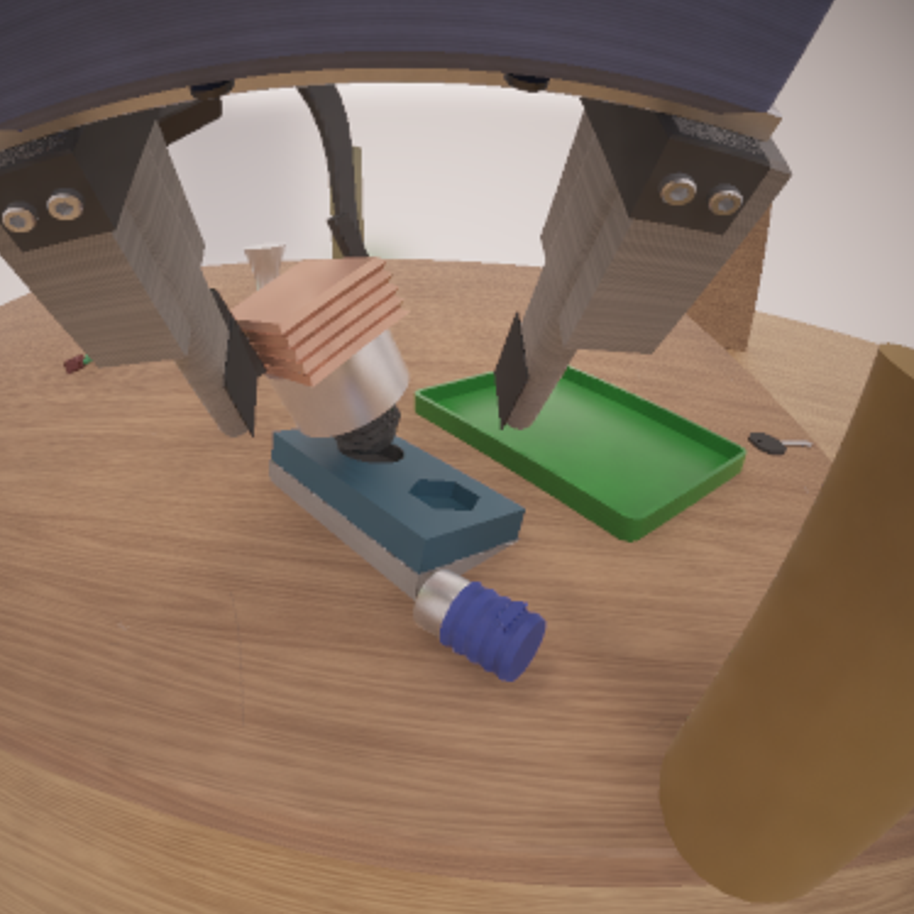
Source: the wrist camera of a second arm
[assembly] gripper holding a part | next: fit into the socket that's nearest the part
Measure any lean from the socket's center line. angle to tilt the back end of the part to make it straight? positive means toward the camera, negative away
-18°

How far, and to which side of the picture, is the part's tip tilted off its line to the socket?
30° to the right
